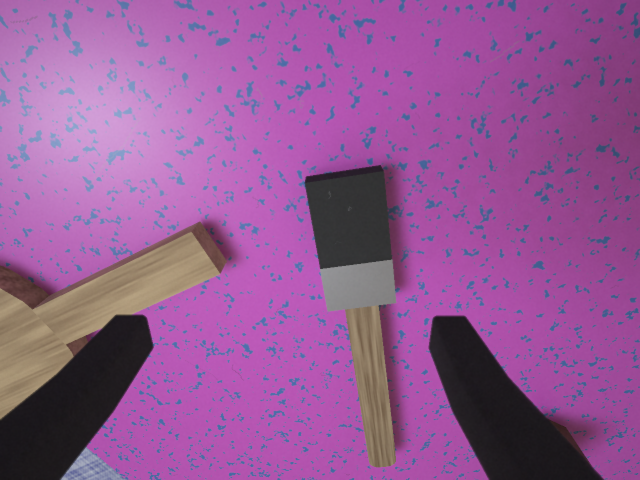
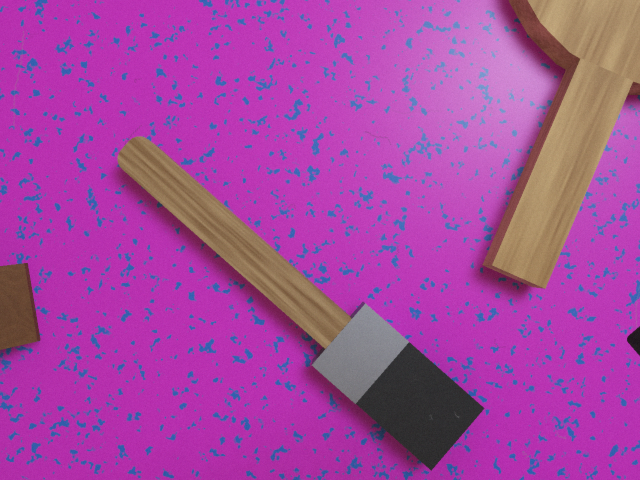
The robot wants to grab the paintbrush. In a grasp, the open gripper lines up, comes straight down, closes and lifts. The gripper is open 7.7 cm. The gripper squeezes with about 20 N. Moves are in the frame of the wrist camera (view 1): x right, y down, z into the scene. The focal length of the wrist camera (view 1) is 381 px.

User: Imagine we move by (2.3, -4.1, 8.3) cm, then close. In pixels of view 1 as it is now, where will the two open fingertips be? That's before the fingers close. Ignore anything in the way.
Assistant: (272, 208) and (428, 208)

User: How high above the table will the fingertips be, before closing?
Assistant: 0.5 cm

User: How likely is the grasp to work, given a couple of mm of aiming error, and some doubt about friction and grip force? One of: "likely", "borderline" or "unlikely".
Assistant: likely
